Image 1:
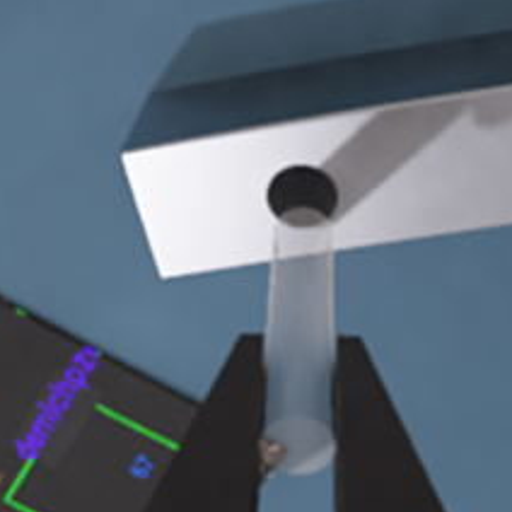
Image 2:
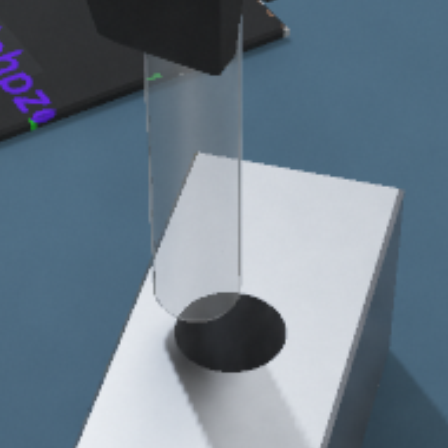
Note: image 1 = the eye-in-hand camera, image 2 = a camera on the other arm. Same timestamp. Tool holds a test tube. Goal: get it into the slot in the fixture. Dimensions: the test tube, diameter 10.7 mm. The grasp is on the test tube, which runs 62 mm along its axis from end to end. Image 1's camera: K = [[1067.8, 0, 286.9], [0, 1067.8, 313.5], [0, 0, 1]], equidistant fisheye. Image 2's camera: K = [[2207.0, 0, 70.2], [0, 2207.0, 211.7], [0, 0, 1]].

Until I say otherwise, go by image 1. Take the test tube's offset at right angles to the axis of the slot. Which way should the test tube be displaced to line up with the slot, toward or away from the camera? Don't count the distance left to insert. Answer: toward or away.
toward
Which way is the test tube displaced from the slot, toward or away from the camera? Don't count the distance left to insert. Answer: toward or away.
away
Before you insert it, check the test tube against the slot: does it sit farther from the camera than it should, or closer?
Farther
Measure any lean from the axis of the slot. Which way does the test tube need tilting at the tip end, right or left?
Right
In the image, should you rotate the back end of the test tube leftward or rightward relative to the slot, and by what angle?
Leftward, 3°
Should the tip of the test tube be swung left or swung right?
It should be swung right.
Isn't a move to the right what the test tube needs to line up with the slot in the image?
No
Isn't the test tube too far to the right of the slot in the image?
Yes
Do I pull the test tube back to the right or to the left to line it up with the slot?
left
